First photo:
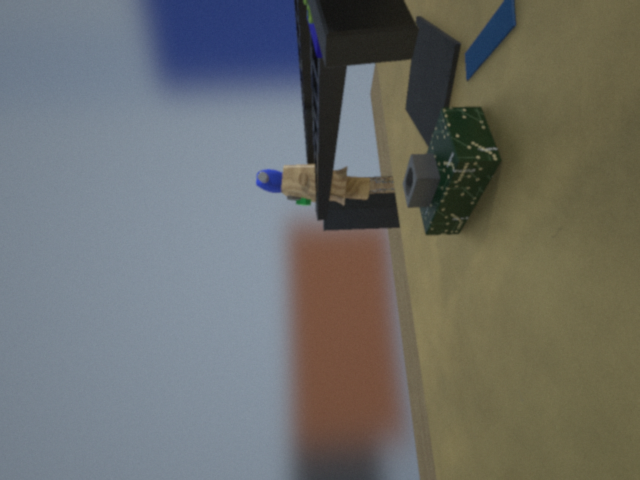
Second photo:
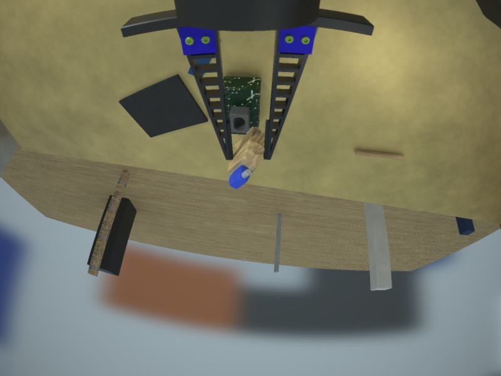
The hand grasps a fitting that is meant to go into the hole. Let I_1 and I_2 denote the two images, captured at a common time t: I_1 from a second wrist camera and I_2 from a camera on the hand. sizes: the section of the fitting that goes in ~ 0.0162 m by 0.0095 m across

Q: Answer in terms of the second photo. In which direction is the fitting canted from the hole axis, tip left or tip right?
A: right

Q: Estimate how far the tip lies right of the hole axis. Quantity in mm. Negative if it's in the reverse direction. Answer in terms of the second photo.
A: 14.2

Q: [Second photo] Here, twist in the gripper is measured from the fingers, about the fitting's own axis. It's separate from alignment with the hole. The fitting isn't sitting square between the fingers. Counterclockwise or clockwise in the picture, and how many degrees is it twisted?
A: Clockwise, 32°

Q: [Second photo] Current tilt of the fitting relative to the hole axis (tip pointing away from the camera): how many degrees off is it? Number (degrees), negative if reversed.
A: -1

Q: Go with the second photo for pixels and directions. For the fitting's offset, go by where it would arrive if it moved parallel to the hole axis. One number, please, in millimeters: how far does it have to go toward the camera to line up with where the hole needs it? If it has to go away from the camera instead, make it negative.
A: -17.6 mm

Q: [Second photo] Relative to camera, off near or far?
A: Near

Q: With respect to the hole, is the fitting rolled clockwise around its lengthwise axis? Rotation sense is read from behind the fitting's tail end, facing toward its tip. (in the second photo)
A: yes

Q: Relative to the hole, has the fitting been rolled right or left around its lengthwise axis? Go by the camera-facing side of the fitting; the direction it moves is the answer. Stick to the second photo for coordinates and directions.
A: right
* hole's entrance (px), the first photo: x=409, y=181
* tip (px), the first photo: x=368, y=188
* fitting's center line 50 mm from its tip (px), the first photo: x=264, y=180
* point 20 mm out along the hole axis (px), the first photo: x=371, y=183
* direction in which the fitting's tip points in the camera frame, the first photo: [1.00, 0.08, -0.05]
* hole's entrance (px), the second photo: x=239, y=124
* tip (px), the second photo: x=254, y=132
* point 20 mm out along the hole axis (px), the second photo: x=236, y=139
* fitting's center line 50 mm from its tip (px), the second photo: x=237, y=181
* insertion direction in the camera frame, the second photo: [0.10, -0.85, 0.52]
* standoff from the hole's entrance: 25.2 mm
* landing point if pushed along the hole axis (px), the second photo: x=256, y=113
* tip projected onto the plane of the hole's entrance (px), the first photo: x=421, y=187

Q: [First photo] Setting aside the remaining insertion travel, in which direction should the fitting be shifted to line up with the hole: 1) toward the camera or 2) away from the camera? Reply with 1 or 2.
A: 2

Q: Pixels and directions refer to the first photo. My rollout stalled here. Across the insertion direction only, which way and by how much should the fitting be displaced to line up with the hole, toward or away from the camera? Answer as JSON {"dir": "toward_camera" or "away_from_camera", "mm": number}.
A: {"dir": "away_from_camera", "mm": 22.4}

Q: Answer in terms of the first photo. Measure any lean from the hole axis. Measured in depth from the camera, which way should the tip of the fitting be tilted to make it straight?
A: Away from the camera

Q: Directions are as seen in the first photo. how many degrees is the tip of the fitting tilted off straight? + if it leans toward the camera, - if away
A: +5°
